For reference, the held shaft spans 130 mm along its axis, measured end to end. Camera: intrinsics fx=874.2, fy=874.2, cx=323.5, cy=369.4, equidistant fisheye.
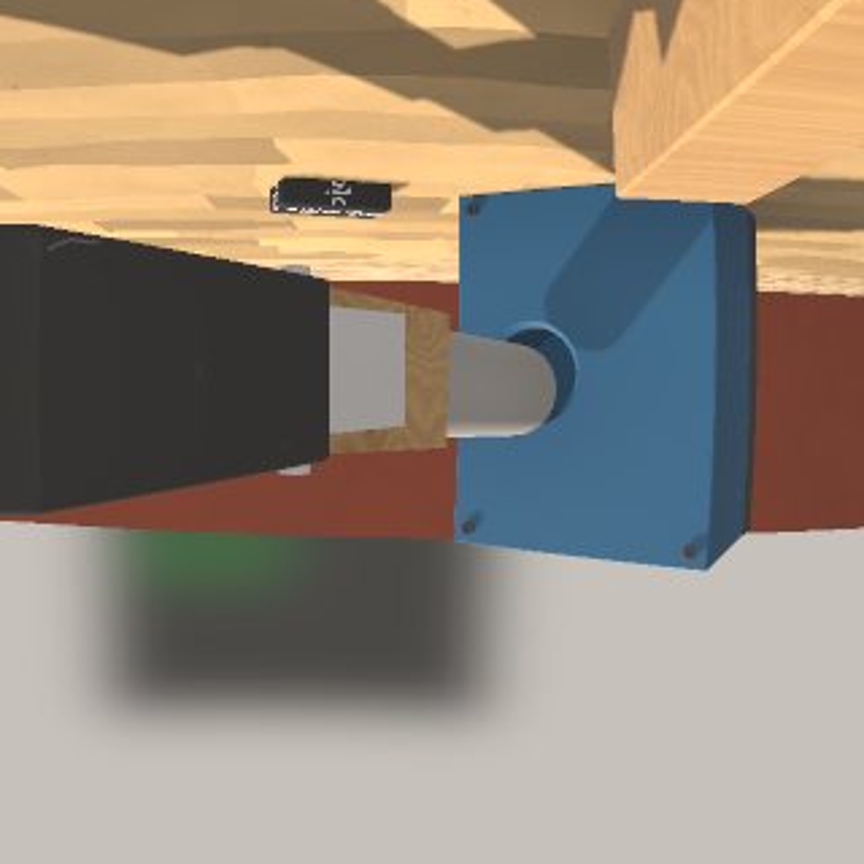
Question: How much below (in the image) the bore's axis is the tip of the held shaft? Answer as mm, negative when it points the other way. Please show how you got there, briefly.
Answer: Leading end at (514, 389), bore at (531, 373)
Gap along the axis ≈ 7.8 mm
Pushed straight in, it lands at (524, 389)
Its miss has a component of 16.0 px toward the bottom of the picture
Scale that way ≈ 3.07 px/mm
Offset = 16.0 / 3.07 = 5.2 mm
Answer: +5.2
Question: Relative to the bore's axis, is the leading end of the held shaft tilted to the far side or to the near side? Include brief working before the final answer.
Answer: If it were straight, the held shaft would be seen about 25° from end-on
It's seen about 24° from end-on
Its tail end leans 25 - 24 = 1° to the near side, so its leading end points to the far side
Answer: Far side
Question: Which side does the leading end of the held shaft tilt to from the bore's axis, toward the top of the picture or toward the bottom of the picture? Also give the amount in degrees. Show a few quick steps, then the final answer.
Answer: Leading end at (514, 389)
50 mm back along its center line: (440, 384)
If it were straight, that would be at (435, 393)
The difference has a component of 9.3 px toward the top of the picture
At about 3.71 px/mm, that's 9.3 / 3.71 = 2.5 mm
Its tail end leans asin(2.5 / 50) = 3° that way, so its leading end points toward the bottom of the picture
Answer: 3 deg down
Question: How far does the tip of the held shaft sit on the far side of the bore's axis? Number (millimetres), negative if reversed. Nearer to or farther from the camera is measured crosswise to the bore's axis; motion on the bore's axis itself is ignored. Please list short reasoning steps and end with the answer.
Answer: Leading end at (514, 389), bore at (531, 373)
Gap along the axis ≈ 7.8 mm
Pushed straight in, it lands at (524, 389)
Its miss has a component of 7.5 px to the far side
Scale that way ≈ 2.77 px/mm
Offset = 7.5 / 2.77 = 2.7 mm
Answer: +2.7
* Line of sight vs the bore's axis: 24 deg
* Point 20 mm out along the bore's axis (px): (504, 373)
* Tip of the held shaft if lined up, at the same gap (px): (521, 373)
